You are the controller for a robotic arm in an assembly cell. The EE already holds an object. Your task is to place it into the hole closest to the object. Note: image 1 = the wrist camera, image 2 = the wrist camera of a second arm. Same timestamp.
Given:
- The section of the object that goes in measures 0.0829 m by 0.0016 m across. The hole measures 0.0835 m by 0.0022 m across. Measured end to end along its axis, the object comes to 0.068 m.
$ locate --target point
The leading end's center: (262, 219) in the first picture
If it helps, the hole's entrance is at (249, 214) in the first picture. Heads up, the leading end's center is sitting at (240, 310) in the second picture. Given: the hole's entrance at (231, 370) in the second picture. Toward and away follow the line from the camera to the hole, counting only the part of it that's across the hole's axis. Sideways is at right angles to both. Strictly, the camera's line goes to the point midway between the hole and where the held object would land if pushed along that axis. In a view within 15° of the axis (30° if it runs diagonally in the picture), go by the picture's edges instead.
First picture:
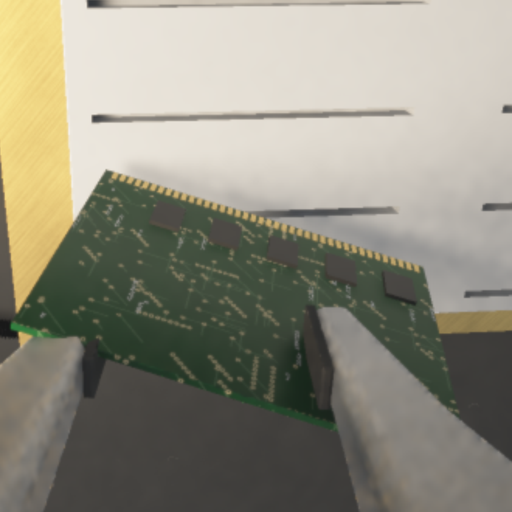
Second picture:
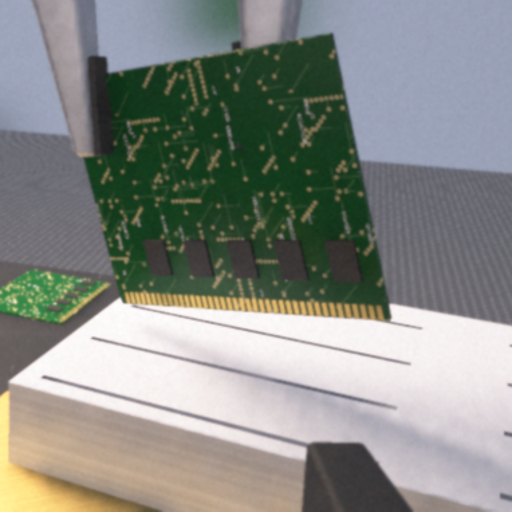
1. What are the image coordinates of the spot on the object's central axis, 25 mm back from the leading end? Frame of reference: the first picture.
(255, 270)

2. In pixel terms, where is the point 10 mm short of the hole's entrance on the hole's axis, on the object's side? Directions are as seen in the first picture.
(257, 228)

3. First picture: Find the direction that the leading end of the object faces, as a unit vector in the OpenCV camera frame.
[0.19, -0.52, 0.83]

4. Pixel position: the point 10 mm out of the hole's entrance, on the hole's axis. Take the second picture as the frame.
(233, 334)

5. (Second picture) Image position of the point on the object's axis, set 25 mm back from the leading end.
(219, 221)

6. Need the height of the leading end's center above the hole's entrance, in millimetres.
15

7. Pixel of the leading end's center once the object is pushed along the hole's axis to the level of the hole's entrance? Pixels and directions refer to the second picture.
(237, 363)

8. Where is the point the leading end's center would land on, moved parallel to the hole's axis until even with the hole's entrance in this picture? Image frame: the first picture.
(251, 199)

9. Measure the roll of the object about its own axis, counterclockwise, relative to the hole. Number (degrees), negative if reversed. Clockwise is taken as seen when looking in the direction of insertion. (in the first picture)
-14

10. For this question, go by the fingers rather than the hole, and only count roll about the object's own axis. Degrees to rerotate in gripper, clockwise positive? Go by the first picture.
-14°

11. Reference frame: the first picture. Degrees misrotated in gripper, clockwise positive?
+14°

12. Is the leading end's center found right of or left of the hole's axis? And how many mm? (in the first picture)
2 mm right

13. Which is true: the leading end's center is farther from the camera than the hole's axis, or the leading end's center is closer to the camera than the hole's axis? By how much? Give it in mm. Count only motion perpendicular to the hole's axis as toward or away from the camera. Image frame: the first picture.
4 mm closer

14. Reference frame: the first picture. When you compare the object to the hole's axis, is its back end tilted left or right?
Left

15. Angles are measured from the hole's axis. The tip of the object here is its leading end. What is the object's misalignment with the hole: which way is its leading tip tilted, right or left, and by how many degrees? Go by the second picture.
Right, 16 degrees

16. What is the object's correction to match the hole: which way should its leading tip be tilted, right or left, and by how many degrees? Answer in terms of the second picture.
Left, 16 degrees
